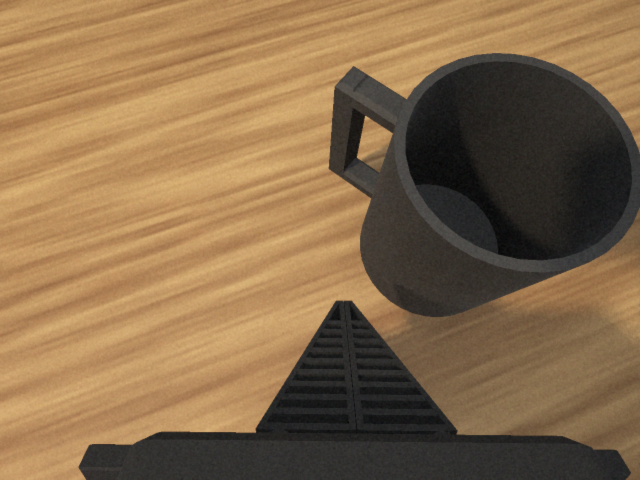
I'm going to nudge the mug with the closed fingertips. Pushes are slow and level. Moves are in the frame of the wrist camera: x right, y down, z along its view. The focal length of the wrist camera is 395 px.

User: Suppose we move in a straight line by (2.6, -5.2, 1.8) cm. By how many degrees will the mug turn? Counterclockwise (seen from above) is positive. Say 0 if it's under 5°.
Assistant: -15

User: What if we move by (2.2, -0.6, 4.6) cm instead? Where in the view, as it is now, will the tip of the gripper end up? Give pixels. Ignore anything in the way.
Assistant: (384, 284)

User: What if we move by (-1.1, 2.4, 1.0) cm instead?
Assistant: (313, 371)
